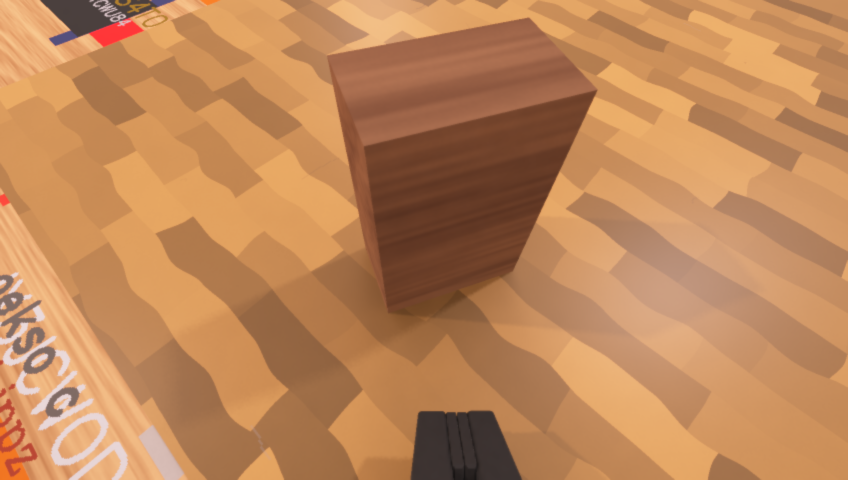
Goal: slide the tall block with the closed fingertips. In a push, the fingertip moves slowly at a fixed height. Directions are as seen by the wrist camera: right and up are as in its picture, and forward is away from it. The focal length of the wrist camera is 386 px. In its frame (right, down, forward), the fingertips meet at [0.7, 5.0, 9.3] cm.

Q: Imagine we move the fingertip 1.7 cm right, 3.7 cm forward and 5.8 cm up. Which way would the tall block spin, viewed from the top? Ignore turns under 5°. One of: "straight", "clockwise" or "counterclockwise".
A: counterclockwise

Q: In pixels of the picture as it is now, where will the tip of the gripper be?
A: [498, 216]

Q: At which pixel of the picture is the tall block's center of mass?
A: [445, 193]

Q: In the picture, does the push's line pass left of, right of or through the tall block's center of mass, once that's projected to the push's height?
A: Right of it
